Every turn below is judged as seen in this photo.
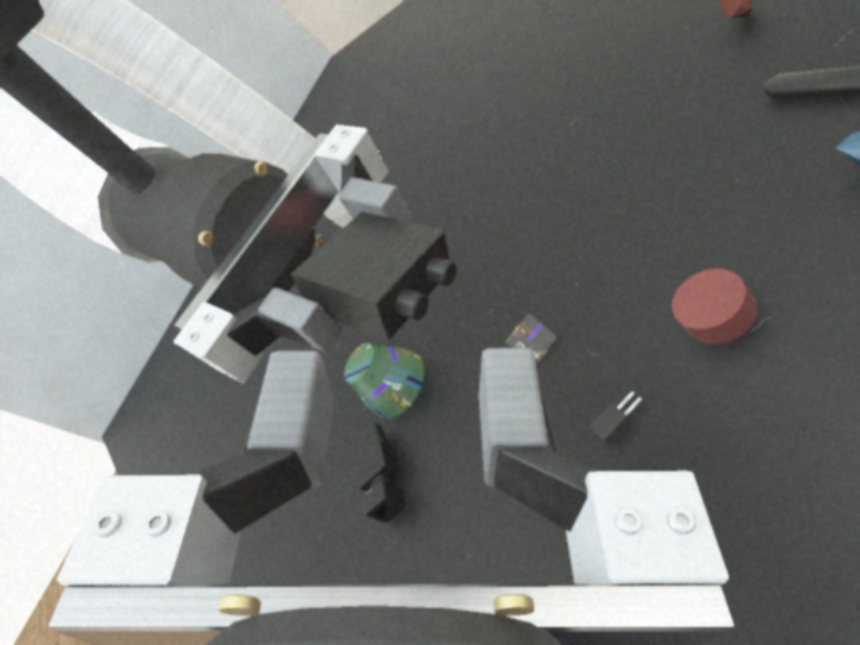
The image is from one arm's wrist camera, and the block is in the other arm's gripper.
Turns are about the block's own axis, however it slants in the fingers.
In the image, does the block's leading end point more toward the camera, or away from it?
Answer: toward
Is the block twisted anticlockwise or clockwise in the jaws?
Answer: clockwise
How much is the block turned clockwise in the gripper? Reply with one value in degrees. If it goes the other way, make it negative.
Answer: 16.1
